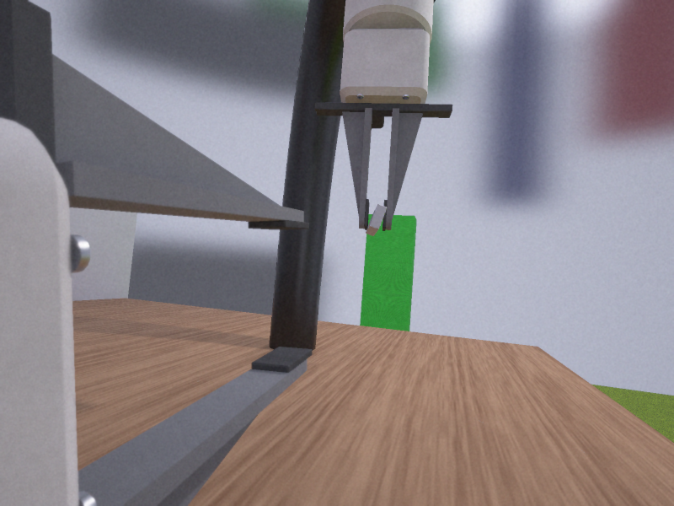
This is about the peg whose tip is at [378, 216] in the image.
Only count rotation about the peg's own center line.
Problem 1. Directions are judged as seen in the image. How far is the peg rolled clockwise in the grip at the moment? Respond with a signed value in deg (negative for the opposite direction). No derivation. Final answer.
17
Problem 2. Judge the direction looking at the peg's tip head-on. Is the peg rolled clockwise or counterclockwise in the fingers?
clockwise
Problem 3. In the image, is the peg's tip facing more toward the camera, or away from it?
toward
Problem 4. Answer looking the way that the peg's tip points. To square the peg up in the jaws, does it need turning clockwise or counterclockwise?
clockwise
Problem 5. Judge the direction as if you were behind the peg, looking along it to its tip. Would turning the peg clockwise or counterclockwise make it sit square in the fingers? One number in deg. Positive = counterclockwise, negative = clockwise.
-17
